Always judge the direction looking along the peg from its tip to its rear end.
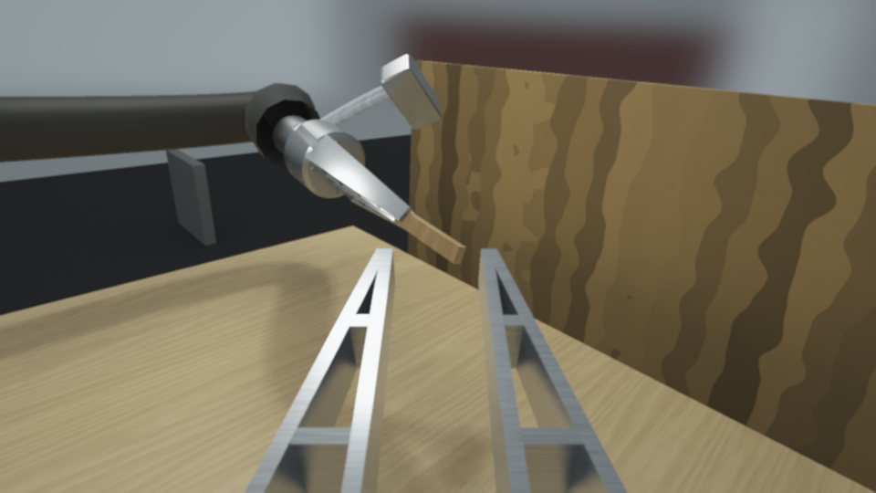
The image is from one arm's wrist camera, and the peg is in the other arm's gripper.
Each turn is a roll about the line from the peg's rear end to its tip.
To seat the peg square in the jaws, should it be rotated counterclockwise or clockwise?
clockwise
